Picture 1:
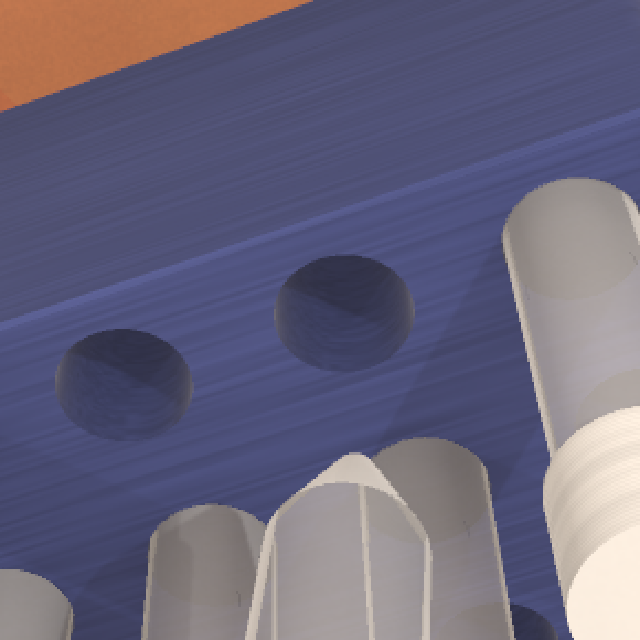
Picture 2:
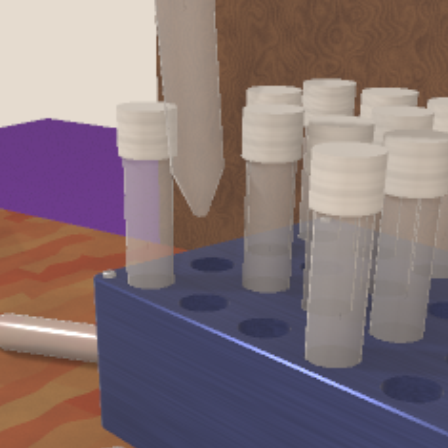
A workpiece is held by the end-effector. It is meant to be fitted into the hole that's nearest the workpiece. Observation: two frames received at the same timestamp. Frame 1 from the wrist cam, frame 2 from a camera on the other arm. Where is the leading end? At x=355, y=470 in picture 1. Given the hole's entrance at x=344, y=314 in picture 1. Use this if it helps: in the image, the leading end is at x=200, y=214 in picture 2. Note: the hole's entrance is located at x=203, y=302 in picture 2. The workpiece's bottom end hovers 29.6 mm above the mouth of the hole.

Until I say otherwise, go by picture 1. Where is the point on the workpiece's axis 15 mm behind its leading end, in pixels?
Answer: x=346, y=557
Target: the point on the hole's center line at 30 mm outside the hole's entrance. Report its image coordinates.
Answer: x=355, y=482
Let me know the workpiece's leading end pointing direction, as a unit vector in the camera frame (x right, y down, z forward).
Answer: [0.10, -0.29, 0.95]
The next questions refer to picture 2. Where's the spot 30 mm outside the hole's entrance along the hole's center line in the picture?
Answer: x=204, y=212
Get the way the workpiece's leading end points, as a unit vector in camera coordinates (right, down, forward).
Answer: [0.07, 0.79, 0.61]
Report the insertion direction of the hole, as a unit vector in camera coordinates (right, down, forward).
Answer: [0.00, 0.87, 0.50]
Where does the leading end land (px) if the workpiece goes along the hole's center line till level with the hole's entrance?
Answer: x=200, y=303
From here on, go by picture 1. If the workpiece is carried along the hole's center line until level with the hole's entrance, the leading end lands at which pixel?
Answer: x=344, y=305
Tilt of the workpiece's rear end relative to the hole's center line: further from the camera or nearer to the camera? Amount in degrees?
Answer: 7° nearer
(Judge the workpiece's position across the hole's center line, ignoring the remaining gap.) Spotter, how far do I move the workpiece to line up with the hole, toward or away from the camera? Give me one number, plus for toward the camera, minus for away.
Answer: -1.2 mm
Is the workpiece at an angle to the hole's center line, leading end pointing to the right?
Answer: Yes
